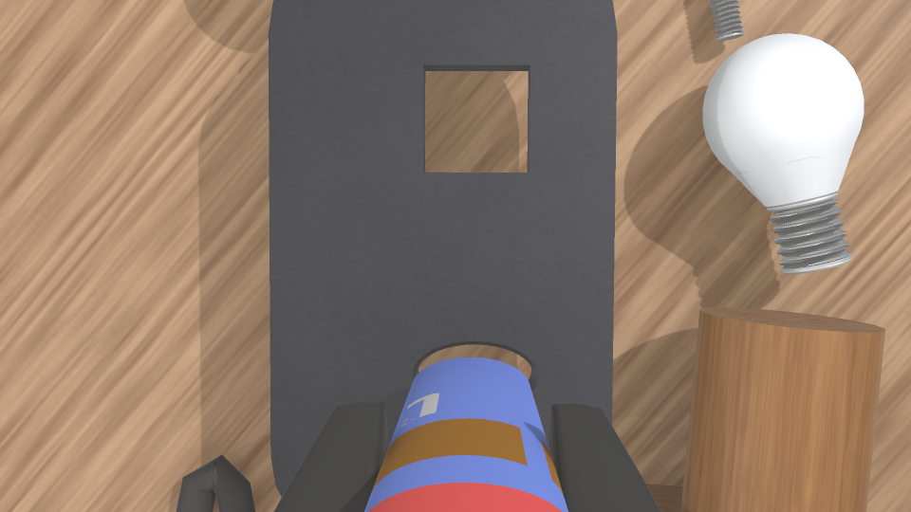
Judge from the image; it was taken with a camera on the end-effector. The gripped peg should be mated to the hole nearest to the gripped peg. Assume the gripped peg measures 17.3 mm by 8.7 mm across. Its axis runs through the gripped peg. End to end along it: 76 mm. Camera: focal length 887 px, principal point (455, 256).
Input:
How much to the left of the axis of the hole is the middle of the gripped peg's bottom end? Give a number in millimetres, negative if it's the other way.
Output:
0.6
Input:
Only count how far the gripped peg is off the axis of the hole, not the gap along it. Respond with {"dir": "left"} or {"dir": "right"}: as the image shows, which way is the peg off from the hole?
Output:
{"dir": "left"}
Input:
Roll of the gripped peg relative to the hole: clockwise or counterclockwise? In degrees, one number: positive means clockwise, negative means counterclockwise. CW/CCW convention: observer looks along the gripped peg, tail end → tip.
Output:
0
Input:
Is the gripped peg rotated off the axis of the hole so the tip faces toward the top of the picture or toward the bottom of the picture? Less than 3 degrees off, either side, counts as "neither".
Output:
neither
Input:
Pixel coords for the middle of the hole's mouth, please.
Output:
(475, 376)
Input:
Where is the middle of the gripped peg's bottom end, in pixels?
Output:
(471, 385)
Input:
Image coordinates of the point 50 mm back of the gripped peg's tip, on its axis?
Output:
(467, 492)
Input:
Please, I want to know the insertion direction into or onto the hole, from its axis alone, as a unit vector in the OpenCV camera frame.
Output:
[0.02, -0.05, 1.00]
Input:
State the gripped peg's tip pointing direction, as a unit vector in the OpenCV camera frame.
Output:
[0.02, -0.05, 1.00]
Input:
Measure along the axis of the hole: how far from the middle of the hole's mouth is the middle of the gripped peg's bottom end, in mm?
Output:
Unclear from nearly end-on: roughly 6 to 21 mm. A side view would settle it.
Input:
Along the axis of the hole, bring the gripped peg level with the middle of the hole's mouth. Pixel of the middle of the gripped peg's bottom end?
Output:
(471, 374)
